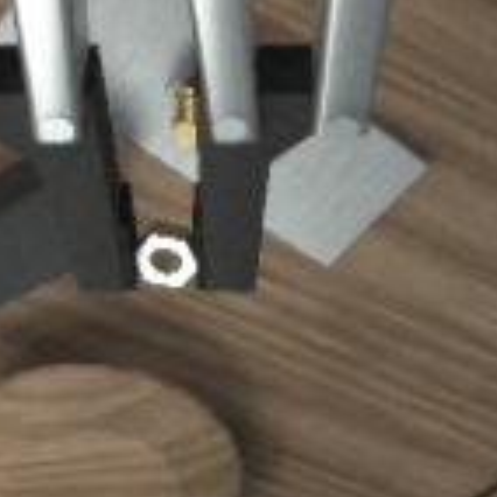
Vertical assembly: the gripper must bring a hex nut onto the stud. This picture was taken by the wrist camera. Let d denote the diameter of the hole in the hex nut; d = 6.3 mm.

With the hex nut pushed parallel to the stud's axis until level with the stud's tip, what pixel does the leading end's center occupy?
(180, 150)
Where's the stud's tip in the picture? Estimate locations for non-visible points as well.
(186, 135)
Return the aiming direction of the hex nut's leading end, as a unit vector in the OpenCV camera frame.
[0.12, -0.64, 0.76]
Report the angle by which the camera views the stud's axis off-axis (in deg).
28 deg
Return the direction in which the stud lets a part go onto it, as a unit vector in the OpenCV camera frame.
[0.00, -0.63, 0.77]
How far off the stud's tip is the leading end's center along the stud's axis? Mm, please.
33.9 mm
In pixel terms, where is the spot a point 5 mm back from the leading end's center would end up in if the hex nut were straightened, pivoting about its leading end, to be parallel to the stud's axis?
(168, 260)
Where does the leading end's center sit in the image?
(170, 244)
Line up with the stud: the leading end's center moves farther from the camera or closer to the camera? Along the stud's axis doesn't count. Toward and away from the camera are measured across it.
closer
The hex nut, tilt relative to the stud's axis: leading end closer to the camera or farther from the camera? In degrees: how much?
Can't tell exactly from this view: somewhere between 6 deg closer and 27 deg farther. A closer look or another angle would help.
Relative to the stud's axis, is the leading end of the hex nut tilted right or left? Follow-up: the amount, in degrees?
Can't tell exactly from this view: somewhere between 17 deg left and 16 deg right. I'd look again from closer, or from another side.
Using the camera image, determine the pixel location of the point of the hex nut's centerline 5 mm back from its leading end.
(165, 261)
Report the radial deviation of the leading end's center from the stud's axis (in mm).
3.6 mm
